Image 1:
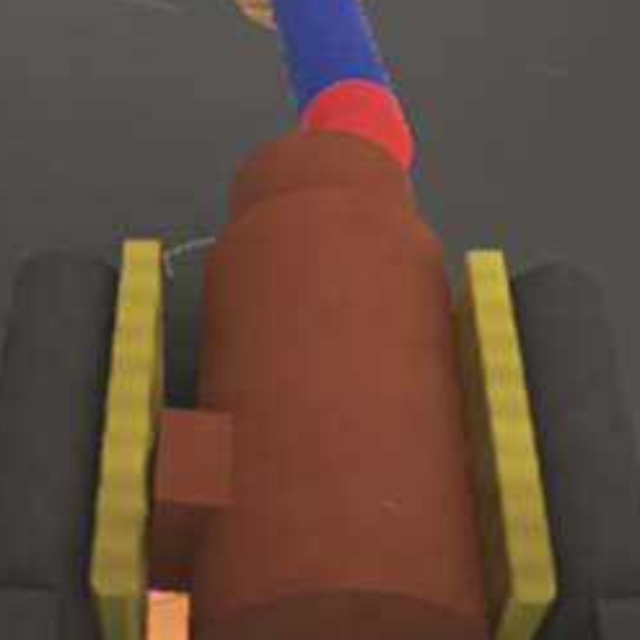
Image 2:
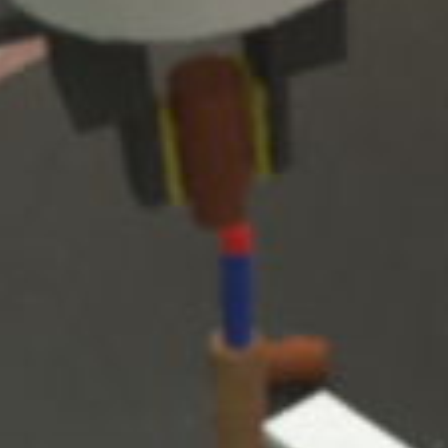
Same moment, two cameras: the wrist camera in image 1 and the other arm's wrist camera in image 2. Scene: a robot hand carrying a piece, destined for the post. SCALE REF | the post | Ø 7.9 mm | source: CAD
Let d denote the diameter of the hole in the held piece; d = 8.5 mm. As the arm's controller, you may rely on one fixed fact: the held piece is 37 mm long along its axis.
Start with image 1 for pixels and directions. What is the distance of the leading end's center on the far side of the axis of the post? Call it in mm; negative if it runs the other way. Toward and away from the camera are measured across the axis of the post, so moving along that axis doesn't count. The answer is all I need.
-1.4
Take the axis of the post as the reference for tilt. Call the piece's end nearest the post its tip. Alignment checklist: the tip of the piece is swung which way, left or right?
right
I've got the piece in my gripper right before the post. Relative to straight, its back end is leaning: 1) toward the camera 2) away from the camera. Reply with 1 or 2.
2
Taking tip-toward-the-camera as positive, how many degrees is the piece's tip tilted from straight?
5.1 degrees
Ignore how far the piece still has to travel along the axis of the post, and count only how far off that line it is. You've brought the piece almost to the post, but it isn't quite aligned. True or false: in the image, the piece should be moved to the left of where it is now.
False
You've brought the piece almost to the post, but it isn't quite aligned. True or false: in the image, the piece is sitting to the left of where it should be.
True
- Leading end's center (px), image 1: (320, 195)
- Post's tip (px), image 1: (360, 154)
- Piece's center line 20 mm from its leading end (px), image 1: (330, 415)
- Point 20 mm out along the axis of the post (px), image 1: (413, 327)
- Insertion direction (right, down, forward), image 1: [-0.10, -0.57, 0.82]
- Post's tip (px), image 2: (234, 231)
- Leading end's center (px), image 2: (219, 214)
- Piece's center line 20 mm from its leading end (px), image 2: (211, 144)
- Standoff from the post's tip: 5.5 mm
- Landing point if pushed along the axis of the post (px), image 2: (219, 234)
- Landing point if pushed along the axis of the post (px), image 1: (310, 153)
